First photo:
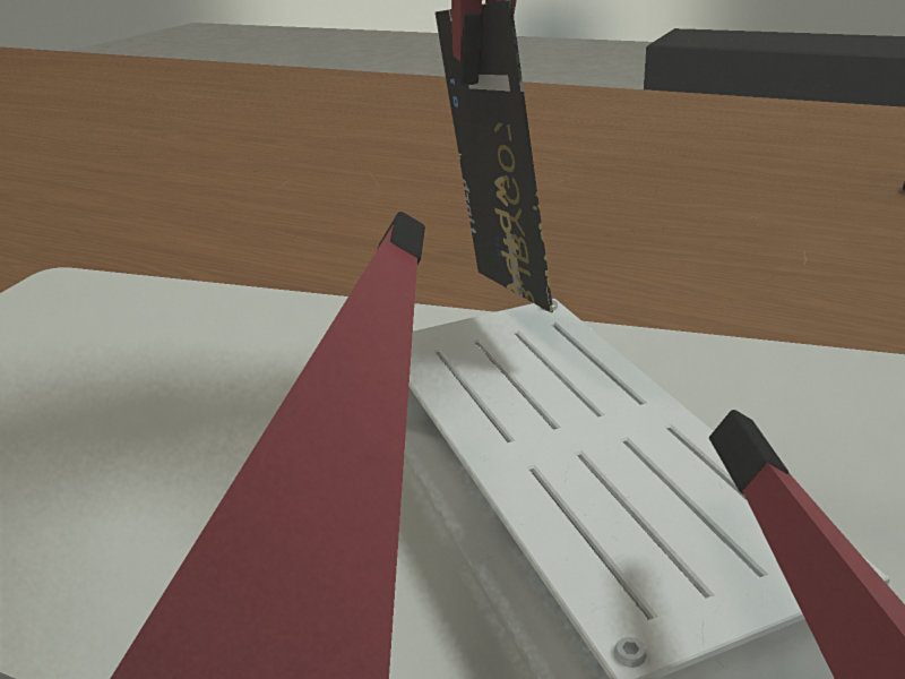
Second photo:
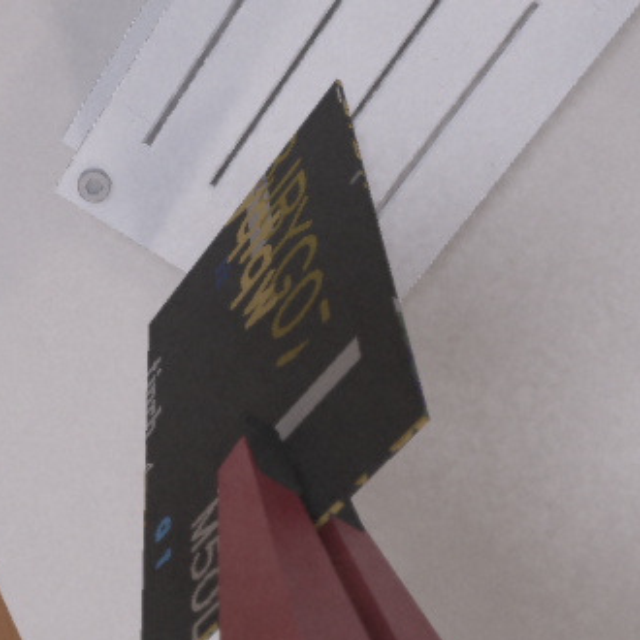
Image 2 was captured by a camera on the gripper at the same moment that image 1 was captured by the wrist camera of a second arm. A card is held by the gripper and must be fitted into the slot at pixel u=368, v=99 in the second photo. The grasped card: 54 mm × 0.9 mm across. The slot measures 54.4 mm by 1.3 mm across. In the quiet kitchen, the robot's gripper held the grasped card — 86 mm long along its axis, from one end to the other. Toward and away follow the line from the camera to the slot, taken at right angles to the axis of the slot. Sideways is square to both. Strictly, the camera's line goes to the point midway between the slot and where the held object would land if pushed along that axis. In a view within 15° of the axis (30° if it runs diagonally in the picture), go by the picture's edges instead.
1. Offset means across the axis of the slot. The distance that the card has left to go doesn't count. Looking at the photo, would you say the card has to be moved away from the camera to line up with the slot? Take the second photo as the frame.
No
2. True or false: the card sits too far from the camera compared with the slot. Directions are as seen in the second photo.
True
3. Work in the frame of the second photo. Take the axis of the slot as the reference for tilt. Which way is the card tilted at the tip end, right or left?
Right
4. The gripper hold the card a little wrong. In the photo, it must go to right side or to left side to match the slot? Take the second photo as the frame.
Right side
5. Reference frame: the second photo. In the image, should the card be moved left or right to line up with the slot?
Right
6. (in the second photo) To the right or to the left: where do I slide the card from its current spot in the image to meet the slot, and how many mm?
To the right, 27.2 mm
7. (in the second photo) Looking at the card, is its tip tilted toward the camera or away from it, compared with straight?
toward
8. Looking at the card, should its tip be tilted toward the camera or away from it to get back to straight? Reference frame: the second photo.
away
